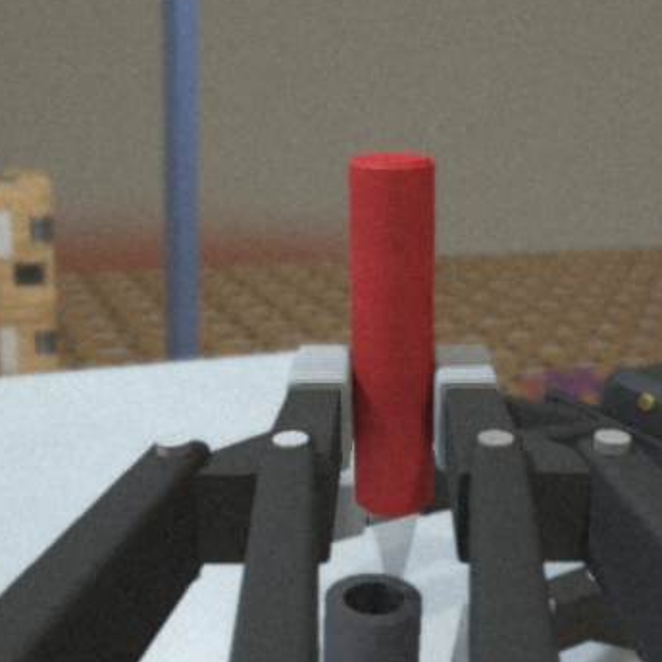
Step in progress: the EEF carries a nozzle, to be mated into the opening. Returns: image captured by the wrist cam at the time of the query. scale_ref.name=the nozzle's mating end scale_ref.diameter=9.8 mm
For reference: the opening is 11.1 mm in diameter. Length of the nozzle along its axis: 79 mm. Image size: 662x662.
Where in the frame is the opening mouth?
(373, 598)
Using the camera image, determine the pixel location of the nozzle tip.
(394, 590)
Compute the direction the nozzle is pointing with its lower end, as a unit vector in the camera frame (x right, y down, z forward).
[0.00, 0.96, 0.26]
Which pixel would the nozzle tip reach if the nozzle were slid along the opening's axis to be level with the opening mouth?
(393, 596)
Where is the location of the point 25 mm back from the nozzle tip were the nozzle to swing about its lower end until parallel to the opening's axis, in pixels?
(400, 462)
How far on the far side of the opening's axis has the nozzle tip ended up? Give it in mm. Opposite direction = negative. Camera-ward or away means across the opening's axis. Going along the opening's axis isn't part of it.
0.9
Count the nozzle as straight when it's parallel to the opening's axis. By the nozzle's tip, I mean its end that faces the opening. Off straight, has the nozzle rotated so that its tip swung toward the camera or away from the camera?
Away from the camera
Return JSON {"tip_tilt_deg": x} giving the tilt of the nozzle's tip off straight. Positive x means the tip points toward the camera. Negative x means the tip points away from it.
{"tip_tilt_deg": -3}
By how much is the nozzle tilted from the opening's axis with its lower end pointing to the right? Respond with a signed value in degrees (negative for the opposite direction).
3
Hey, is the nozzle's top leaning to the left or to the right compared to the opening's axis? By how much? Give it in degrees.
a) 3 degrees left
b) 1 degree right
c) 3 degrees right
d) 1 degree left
a
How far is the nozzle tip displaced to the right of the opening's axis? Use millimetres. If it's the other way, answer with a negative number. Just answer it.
3.6
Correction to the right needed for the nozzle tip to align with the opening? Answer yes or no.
No
